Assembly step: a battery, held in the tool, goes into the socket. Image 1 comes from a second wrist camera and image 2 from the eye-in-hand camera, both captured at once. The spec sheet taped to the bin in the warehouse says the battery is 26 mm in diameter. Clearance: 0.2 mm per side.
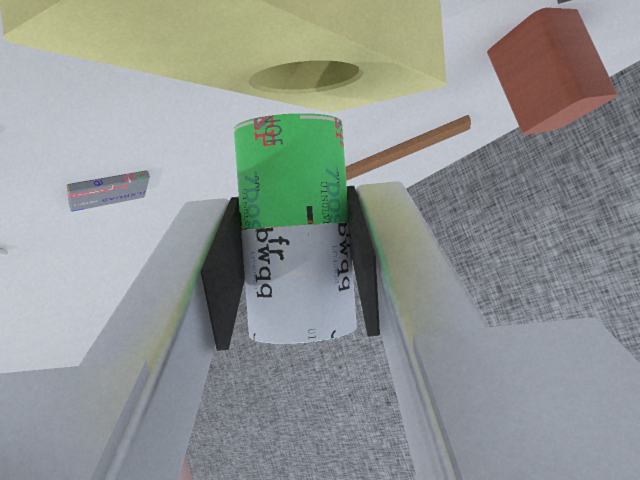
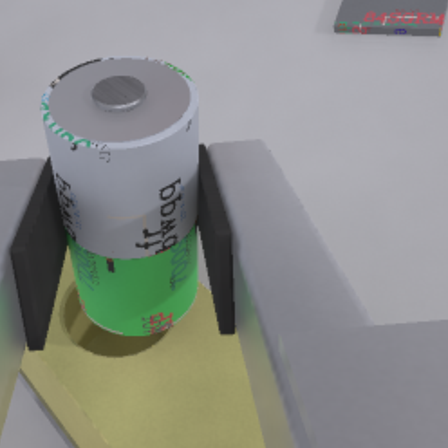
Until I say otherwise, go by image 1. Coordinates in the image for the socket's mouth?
(306, 78)

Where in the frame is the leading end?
(288, 125)

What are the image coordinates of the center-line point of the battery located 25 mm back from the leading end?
(295, 229)

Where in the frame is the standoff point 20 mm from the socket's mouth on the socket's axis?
(312, 159)

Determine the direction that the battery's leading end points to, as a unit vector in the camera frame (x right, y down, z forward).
[-0.07, -1.00, -0.02]

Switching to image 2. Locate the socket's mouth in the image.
(119, 306)

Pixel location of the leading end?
(138, 287)

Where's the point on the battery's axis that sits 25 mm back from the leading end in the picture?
(130, 205)

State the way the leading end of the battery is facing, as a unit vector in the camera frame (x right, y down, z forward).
[0.04, 0.71, 0.71]

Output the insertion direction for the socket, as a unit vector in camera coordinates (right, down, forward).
[0.05, 0.72, 0.70]

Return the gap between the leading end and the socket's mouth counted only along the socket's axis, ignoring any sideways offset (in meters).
0.0117

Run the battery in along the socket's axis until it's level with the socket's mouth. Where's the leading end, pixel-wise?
(141, 319)

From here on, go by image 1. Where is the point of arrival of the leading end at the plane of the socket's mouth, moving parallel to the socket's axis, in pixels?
(283, 75)

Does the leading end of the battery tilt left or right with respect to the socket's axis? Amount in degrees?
1° right

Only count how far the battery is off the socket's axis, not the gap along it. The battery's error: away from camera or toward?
Toward the camera.

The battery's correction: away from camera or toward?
Away from the camera.
